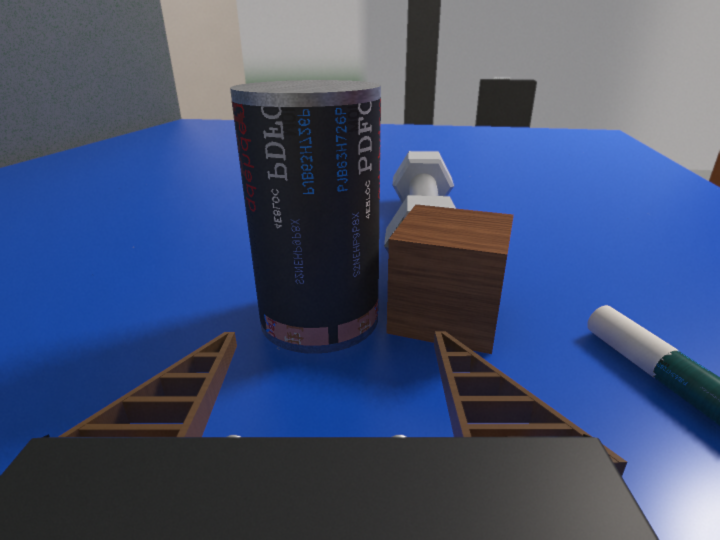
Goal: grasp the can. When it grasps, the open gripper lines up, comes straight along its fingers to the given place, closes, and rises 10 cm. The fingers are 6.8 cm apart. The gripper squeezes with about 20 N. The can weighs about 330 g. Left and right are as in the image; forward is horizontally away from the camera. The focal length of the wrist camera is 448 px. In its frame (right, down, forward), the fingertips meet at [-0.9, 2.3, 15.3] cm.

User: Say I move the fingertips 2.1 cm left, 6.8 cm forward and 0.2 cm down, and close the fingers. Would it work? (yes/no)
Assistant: no
